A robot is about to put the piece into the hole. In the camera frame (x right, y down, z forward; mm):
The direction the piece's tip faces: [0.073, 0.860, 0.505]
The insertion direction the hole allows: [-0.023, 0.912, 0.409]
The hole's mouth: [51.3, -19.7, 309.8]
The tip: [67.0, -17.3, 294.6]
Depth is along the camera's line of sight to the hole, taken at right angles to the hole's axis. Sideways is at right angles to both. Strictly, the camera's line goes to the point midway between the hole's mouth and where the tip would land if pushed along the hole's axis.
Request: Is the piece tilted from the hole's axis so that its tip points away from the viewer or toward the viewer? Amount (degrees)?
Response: Away, 7°
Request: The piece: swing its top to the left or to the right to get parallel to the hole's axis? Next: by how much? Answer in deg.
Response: Right, 4°
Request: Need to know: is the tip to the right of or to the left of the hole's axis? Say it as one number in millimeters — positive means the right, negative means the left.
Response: 18.4
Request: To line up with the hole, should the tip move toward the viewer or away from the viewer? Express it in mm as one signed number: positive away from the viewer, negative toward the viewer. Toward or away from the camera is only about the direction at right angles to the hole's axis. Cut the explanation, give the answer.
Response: 11.2
